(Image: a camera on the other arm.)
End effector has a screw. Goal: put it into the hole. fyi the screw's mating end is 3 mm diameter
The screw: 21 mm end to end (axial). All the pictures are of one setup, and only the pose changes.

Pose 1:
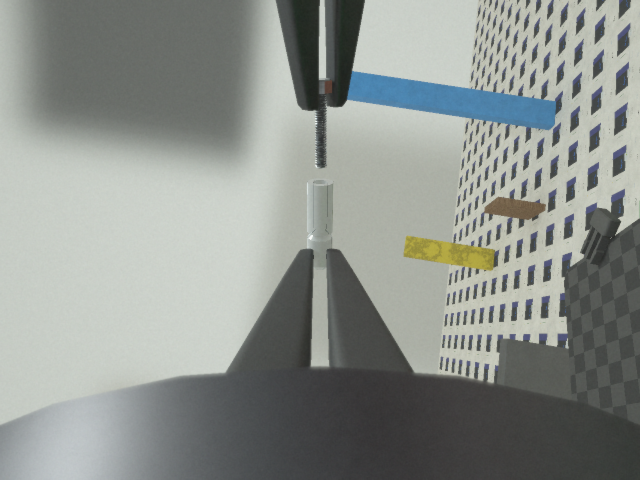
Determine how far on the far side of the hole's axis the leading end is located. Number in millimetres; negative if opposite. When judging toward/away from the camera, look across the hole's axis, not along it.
0
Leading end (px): [321, 166]

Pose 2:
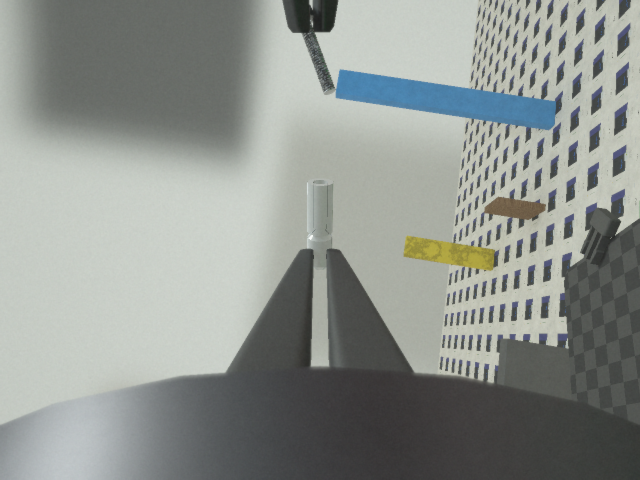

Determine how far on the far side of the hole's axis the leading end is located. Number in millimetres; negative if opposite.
-3
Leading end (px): [329, 92]

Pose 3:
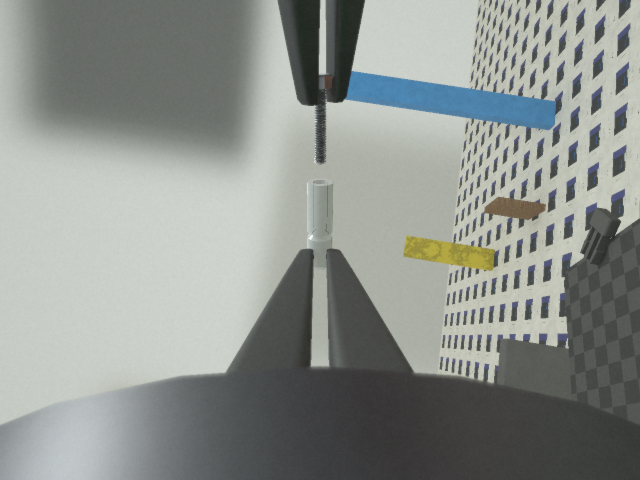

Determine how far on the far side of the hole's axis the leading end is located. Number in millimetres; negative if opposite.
0
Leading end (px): [320, 162]

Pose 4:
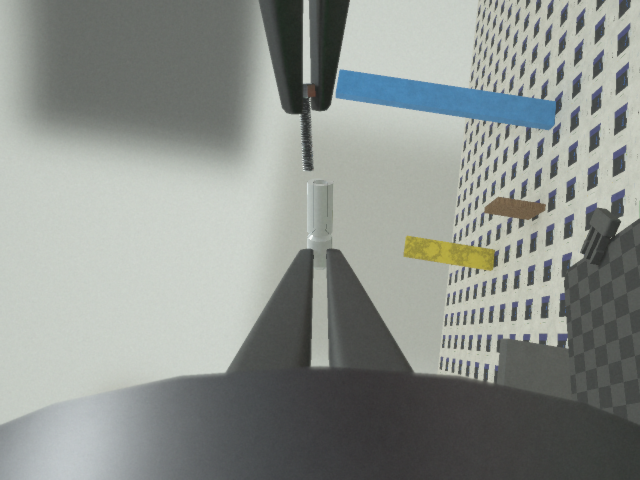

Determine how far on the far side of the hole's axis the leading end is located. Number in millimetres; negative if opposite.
1
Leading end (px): [308, 170]

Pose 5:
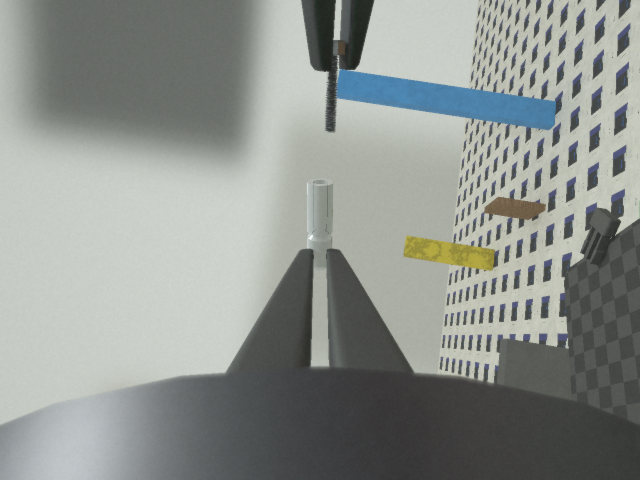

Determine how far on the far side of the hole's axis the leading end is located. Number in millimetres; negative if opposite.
3
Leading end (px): [329, 131]
